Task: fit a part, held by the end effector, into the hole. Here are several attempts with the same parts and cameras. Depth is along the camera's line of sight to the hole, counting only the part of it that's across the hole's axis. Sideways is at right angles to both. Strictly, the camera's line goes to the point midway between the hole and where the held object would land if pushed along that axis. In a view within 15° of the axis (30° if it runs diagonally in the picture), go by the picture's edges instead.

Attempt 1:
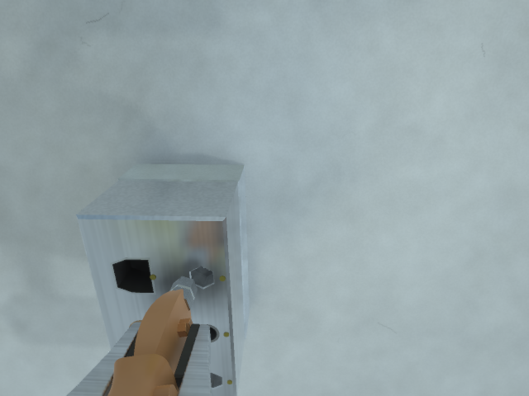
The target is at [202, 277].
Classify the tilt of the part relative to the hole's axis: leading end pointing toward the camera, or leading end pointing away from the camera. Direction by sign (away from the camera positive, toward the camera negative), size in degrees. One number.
0

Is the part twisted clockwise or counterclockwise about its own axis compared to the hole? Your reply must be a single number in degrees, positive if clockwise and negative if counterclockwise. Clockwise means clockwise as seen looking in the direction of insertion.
-13

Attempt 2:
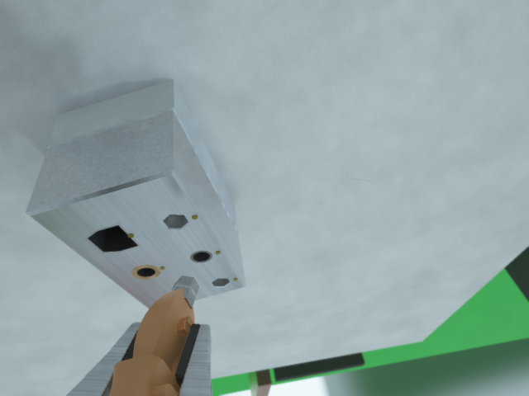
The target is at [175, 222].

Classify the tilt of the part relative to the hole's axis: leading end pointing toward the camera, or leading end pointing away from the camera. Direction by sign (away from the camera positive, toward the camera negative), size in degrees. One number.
22

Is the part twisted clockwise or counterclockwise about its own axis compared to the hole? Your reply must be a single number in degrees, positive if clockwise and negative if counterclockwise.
-7

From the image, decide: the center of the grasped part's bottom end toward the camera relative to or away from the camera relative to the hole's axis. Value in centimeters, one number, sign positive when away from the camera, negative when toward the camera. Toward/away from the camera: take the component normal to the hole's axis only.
0.5

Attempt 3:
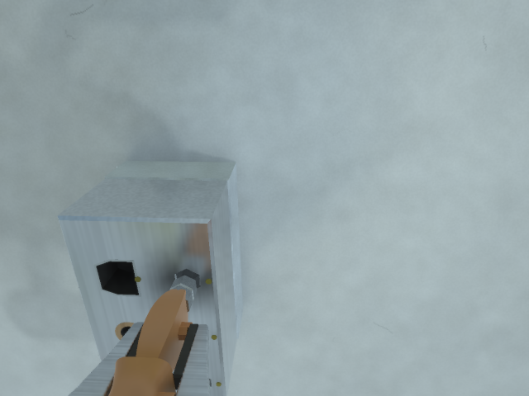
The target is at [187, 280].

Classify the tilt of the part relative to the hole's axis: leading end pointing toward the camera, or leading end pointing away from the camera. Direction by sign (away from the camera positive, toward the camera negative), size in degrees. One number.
0

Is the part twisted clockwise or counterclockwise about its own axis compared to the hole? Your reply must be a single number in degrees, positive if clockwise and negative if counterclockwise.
0

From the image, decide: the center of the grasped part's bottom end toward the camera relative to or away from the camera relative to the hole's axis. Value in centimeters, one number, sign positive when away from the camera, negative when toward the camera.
0.0

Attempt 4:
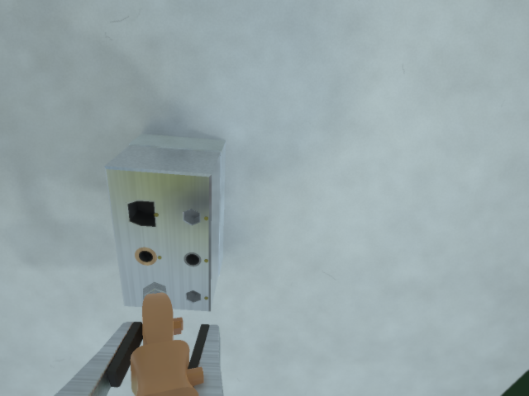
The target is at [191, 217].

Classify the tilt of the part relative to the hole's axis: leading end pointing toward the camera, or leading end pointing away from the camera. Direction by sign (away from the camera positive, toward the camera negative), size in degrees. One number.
17

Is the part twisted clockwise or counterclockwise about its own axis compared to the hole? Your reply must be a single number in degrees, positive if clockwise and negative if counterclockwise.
2

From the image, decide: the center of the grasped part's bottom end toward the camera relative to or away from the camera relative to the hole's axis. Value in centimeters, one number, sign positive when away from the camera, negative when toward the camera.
-0.4

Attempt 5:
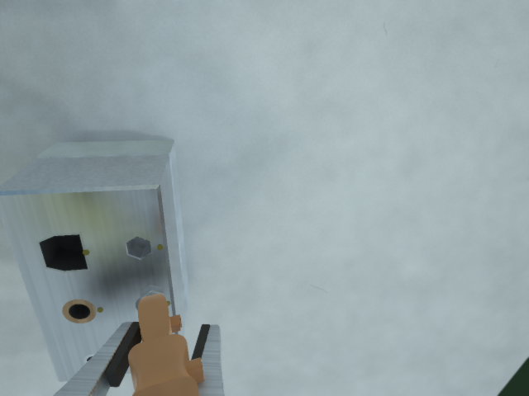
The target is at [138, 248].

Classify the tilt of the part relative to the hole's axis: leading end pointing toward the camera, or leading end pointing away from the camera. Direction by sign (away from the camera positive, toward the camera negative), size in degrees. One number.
14

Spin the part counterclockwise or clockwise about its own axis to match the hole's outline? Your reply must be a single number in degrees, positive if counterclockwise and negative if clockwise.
-2

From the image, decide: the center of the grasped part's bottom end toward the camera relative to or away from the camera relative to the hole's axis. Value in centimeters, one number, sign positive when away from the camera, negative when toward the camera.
0.9

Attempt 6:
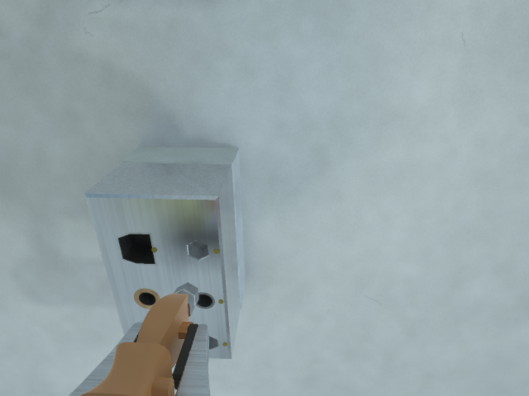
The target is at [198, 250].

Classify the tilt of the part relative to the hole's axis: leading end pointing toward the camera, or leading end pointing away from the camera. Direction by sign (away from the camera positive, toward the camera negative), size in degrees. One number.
11

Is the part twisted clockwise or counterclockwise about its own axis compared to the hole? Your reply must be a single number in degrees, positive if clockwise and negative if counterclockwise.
0

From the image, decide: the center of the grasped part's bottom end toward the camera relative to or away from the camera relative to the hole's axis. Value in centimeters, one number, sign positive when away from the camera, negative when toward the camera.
0.2

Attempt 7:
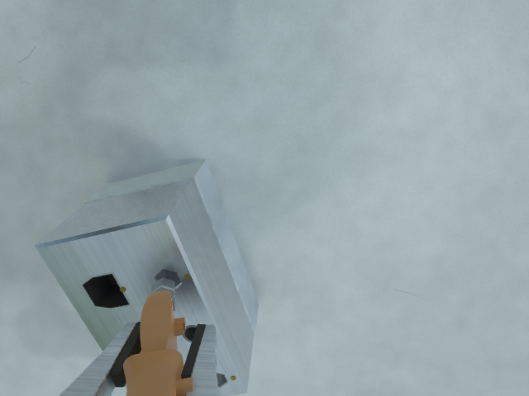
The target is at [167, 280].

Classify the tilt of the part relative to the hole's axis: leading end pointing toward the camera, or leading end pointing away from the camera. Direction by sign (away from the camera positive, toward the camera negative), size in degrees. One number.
10

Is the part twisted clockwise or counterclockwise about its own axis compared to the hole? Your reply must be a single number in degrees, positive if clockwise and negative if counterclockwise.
15

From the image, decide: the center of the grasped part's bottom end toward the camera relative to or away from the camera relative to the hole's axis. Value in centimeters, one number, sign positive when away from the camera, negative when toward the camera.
0.0

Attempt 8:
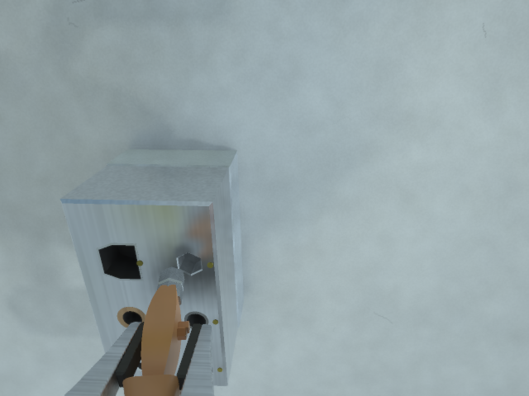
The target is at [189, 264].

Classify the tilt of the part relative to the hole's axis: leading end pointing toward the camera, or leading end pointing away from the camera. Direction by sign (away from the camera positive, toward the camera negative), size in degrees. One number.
-10

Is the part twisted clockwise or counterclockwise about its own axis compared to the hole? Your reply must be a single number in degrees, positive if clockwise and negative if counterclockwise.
3
